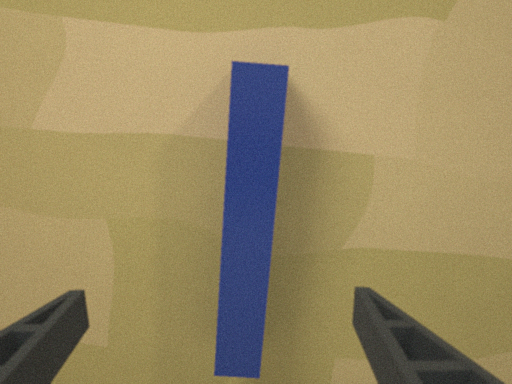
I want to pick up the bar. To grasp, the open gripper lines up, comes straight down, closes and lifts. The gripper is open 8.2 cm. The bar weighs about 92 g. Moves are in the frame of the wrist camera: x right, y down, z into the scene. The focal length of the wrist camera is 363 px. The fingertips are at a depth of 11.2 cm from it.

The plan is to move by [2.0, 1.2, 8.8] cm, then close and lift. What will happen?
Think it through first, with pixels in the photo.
Open fingertips: [197, 279] and [346, 277]
Their height above the table: 0.6 cm
Way in: clear.
The fingers overlap it by 2.1 cm from their tips.
Width at the pads: 2.4 cm
Once gripped, the pads press on it head-on.
Weight: about 92 g
Center of mass: [247, 228], 3.3 cm horizontally from the middle of where it's gripped
The pads can hold that.
Answer: It's held firmly, and lifts cleanly.
